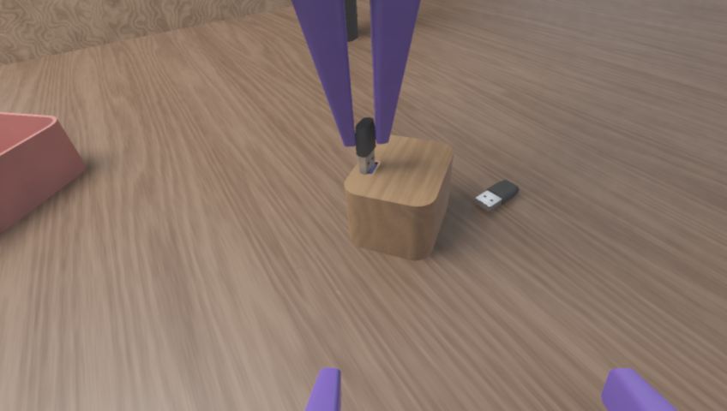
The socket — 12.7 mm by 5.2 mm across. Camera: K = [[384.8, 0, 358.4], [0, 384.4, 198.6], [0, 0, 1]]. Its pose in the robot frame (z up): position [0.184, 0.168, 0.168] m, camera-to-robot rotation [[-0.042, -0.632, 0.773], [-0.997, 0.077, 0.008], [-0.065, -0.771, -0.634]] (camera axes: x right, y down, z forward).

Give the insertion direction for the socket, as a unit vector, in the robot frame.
[0.00, 0.00, -1.00]
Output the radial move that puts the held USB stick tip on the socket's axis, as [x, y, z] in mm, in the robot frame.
[0.7, -2.1, 0.0]
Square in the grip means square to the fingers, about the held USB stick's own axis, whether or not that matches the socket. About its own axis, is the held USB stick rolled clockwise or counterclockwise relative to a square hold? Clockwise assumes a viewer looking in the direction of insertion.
Clockwise
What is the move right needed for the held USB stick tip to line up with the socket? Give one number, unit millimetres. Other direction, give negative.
2
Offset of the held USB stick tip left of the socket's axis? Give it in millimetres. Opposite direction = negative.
2
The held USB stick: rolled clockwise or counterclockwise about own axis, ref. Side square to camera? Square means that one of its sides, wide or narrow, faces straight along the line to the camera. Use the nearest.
Clockwise
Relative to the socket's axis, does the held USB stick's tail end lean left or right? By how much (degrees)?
0°
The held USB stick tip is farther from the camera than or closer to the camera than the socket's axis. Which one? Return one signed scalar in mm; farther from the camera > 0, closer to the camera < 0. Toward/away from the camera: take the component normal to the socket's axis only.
-1
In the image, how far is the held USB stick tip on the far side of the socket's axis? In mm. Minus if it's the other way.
-1
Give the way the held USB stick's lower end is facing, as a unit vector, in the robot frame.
[0.00, 0.00, -1.00]
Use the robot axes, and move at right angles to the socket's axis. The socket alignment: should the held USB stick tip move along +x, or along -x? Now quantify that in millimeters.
+x, 1 mm
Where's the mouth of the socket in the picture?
[371, 167]
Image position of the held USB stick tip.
[367, 168]
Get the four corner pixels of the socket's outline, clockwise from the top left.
[370, 161], [379, 162], [371, 174], [362, 172]
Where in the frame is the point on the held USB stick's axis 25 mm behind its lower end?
[365, 130]
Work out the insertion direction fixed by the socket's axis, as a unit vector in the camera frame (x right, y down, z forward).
[0.06, 0.77, 0.63]
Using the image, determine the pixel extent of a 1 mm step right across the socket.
1.7
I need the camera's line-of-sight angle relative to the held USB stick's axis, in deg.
55°
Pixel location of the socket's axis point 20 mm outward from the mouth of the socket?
[369, 137]
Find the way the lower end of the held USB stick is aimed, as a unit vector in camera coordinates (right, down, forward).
[0.06, 0.77, 0.63]
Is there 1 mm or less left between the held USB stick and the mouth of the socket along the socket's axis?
Yes
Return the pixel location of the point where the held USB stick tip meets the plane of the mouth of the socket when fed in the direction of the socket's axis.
[367, 168]
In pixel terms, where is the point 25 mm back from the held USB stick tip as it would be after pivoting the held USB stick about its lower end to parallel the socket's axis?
[365, 130]
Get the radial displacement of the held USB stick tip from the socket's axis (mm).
2 mm
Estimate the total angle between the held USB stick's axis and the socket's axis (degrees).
0°
